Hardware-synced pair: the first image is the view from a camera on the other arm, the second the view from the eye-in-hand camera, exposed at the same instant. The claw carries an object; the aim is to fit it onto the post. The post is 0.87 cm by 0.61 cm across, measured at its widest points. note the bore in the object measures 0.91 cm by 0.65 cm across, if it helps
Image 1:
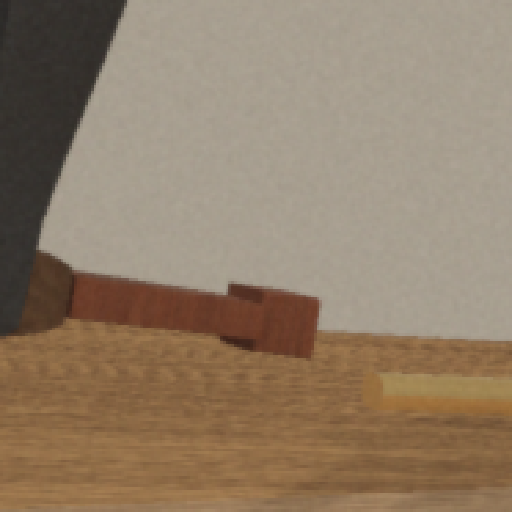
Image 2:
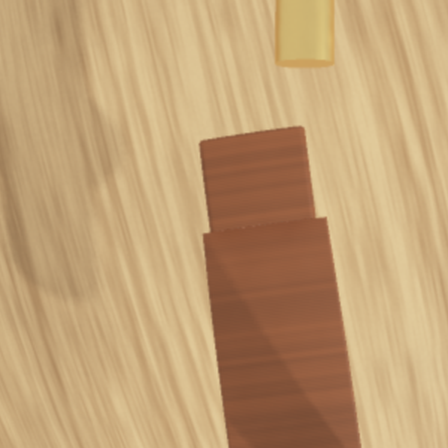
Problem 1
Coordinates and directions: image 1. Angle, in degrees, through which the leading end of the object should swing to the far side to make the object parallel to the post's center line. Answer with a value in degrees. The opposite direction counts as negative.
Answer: -8

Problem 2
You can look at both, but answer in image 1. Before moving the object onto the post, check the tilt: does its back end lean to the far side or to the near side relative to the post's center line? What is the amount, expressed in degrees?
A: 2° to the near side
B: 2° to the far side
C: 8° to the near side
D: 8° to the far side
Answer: C

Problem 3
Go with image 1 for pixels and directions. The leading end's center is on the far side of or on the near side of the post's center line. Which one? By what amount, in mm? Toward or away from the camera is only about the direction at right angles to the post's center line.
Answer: 5.0 mm to the far side

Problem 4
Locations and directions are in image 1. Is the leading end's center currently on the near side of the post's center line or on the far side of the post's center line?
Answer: far side

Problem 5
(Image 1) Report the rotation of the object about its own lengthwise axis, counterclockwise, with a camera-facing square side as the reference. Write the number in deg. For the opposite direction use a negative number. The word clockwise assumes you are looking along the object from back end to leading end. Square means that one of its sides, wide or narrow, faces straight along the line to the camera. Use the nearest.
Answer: -4

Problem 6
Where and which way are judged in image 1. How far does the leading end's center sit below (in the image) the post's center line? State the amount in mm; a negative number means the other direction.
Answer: -10.8

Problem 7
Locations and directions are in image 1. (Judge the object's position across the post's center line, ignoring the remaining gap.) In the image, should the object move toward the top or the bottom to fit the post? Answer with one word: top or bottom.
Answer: bottom

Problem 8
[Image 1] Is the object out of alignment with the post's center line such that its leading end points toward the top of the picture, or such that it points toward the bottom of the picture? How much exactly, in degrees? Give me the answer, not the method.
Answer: 4° down
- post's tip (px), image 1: (372, 391)
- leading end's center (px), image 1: (299, 324)
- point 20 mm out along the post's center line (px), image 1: (263, 386)
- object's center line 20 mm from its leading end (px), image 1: (194, 310)
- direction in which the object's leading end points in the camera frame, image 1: [0.88, 0.12, 0.47]
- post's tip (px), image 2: (304, 63)
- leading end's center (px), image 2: (254, 138)
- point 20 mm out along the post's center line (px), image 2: (304, 196)
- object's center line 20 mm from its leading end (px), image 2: (274, 291)
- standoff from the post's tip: 12.1 mm
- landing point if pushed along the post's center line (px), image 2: (254, 48)
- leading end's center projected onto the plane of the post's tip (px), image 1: (363, 328)
